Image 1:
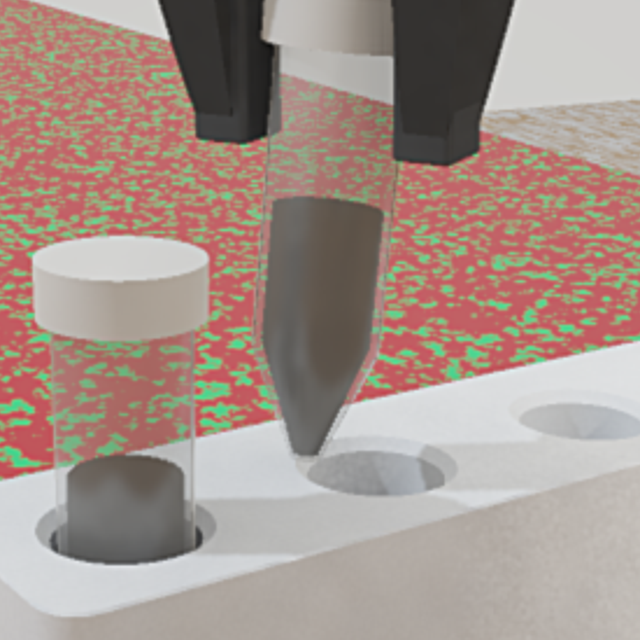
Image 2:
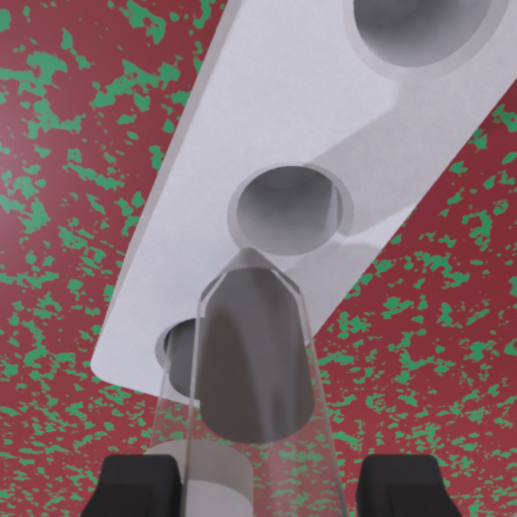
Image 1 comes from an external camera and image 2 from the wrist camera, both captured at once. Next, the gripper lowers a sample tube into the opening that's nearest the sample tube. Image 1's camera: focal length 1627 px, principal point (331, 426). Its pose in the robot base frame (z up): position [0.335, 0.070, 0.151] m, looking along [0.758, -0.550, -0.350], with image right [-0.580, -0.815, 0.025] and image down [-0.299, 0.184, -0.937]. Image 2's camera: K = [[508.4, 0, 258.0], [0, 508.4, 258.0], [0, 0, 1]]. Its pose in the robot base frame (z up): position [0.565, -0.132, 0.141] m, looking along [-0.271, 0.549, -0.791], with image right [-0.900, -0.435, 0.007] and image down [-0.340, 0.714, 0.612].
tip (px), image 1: (304, 456)
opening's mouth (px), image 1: (376, 464)
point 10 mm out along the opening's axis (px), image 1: (378, 407)
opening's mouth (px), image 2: (290, 218)
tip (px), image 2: (248, 257)
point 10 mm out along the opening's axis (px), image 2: (293, 247)
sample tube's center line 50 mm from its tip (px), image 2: (260, 462)
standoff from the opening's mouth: 0.23 cm
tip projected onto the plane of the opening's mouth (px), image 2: (248, 250)
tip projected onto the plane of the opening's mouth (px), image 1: (304, 470)
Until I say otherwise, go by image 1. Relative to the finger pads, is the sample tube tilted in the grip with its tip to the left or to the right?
left
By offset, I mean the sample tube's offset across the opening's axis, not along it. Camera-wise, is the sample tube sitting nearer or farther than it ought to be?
nearer
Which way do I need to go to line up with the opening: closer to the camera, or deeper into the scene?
Deeper into the scene.
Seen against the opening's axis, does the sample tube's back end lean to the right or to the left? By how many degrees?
right, 4°
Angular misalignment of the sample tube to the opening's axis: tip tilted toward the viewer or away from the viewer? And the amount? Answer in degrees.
toward, 2°
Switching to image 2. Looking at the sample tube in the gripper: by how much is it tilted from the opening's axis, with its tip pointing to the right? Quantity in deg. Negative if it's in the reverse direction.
-3
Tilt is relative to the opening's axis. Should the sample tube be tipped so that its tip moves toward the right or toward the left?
Its tip should move toward the right.
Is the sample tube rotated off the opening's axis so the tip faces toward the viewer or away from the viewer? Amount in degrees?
away, 4°
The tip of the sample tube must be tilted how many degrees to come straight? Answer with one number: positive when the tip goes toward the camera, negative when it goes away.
+4°
